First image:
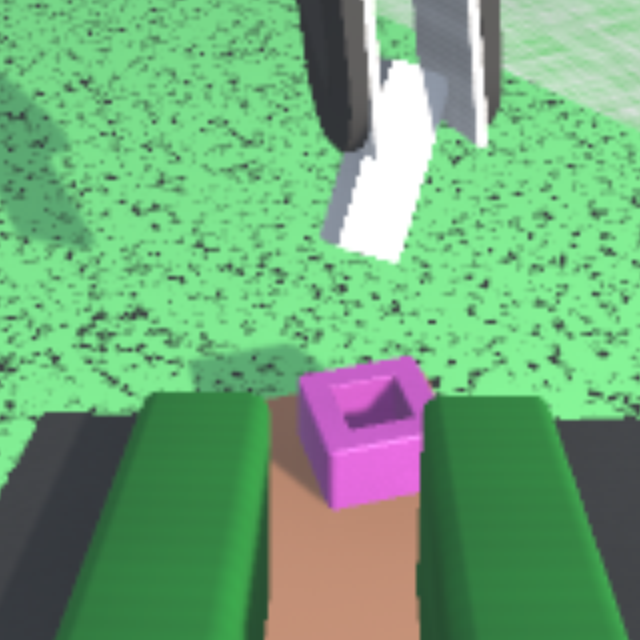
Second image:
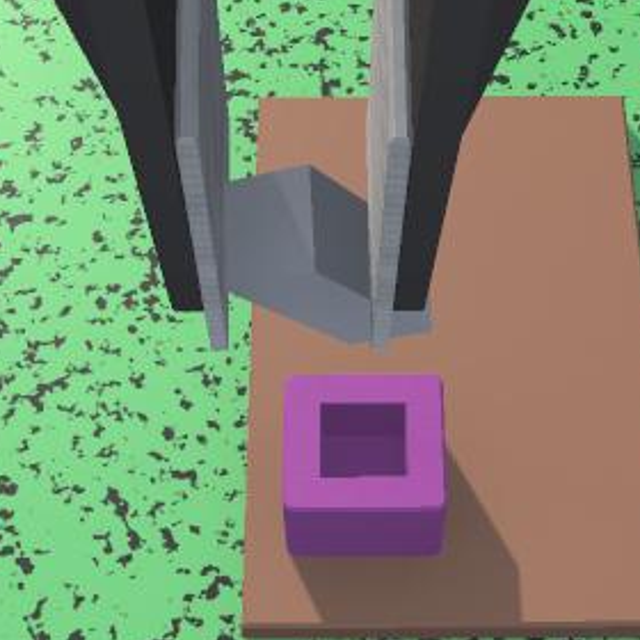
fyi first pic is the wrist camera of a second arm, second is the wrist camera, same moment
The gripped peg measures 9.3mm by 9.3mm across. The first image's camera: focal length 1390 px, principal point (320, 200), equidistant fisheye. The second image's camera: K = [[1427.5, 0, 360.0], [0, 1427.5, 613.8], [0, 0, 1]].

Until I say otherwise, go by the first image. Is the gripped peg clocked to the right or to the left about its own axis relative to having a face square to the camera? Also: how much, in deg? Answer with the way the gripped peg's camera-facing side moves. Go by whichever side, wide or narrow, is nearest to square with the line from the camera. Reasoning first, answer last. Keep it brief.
Across its tip, its midline runs from (328, 242) to (386, 258)
Square to the camera, that would run from (326, 240) to (388, 259)
So it's rolled about 20° to the right
Final answer: Right, 20°

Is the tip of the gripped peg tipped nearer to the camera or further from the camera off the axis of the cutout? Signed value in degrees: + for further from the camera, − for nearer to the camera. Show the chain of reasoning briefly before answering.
If it were straight, the gripped peg would be seen about 56° from end-on
It's seen about 87° from end-on
Its top leans 87 - 56 = 31° further from the camera, so its tip points nearer to the camera
Final answer: -31

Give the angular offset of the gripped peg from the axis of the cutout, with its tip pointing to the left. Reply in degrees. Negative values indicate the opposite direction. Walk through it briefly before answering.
Tip at (357, 250)
20 mm back along its center line: (397, 116)
If it were straight, that would be at (358, 128)
The difference has a component of 39.7 px to the right
At about 7.13 px/mm, that's 39.7 / 7.13 = 5.6 mm
Its top leans asin(5.6 / 20) = 16° that way, so its tip points to the left
Final answer: 16

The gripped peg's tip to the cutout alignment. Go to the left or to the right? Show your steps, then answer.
Tip at (357, 250), cutout at (372, 401)
Gap along the axis ≈ 28.6 mm
Pushed straight in, it lands at (357, 402)
Its miss has a component of 15.4 px to the left
Scale that way ≈ 6.41 px/mm
Offset = 15.4 / 6.41 = 2.4 mm
Final answer: Right

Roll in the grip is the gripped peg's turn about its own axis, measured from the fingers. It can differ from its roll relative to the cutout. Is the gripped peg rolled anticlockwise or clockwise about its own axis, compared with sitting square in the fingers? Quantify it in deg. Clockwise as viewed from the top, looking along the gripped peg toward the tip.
Anticlockwise, 3°
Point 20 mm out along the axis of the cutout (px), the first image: (373, 297)
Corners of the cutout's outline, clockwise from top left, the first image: (331, 387), (394, 375), (415, 416), (349, 429)
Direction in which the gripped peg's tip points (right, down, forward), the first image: [-0.28, 0.96, 0.02]
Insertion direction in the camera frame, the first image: [0.01, 0.85, 0.53]
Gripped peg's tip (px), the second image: (387, 293)
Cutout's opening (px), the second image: (364, 439)
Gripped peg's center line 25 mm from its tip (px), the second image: (276, 234)
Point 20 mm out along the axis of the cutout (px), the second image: (364, 340)
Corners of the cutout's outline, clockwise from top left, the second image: (321, 403), (406, 403), (407, 475), (321, 476)
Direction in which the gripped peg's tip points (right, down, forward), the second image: [0.41, 0.01, 0.91]
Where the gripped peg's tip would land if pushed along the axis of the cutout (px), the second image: (383, 442)
